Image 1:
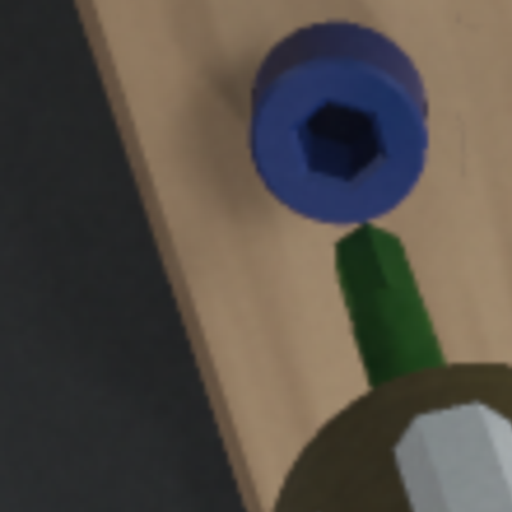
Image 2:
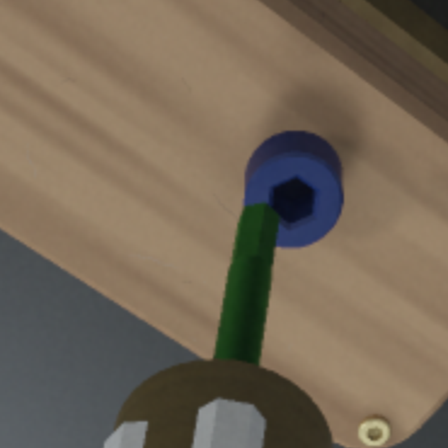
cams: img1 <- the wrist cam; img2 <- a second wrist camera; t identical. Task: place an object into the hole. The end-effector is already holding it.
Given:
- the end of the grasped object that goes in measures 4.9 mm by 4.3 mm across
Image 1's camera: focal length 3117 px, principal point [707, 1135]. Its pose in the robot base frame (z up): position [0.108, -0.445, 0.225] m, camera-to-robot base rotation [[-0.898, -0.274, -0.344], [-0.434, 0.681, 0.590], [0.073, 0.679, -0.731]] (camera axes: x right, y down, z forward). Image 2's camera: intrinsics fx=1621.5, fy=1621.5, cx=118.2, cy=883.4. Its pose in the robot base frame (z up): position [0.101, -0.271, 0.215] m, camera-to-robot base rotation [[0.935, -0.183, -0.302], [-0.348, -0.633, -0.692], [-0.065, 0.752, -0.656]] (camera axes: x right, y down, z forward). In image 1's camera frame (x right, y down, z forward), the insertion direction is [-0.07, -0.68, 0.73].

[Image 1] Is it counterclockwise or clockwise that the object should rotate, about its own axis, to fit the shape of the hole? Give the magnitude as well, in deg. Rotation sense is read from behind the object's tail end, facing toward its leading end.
Counterclockwise, 11°
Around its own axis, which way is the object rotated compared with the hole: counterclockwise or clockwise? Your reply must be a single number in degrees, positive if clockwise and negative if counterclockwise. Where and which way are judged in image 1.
11
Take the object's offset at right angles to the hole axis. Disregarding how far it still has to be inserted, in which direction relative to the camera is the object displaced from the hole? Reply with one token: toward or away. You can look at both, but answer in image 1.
away
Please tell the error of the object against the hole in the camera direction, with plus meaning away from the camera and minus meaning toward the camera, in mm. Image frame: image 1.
+4 mm
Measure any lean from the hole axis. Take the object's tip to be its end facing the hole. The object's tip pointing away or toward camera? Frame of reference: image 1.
away
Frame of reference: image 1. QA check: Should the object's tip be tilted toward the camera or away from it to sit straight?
The tip should be tilted 3° toward the camera.
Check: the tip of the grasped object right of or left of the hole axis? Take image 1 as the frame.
Right
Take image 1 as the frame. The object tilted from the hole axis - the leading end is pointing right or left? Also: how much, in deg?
Left, 9°
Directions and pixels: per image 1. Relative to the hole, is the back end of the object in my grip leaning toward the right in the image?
Yes
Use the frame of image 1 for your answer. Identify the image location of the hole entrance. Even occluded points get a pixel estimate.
[338, 145]
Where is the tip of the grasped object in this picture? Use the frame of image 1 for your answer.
[367, 255]
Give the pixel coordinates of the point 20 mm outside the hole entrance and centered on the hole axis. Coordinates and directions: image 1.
[333, 293]
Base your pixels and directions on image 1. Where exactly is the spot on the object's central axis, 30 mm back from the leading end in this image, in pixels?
[443, 478]
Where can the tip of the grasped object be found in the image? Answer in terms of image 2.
[258, 219]
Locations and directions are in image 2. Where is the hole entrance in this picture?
[293, 202]
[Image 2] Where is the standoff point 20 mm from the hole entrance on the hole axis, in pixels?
[294, 291]
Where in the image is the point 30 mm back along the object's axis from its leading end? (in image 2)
[230, 397]
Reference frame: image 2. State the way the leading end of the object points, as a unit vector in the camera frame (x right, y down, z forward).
[0.14, -0.83, 0.54]
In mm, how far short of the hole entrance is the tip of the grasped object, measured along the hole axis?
7 mm
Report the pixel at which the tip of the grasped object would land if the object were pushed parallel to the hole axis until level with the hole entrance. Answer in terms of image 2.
[259, 188]
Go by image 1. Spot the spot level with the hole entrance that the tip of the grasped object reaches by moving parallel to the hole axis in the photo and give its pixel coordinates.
[368, 202]
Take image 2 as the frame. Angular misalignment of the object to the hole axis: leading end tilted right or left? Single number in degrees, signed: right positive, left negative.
5
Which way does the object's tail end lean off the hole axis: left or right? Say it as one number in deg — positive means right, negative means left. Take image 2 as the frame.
-5
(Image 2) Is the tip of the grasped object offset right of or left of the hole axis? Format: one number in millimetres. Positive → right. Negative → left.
-4
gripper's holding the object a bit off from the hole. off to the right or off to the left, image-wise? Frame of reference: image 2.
to the left
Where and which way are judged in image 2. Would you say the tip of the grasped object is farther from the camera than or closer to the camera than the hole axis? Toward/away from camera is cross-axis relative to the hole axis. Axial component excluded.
Closer
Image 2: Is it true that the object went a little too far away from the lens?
No
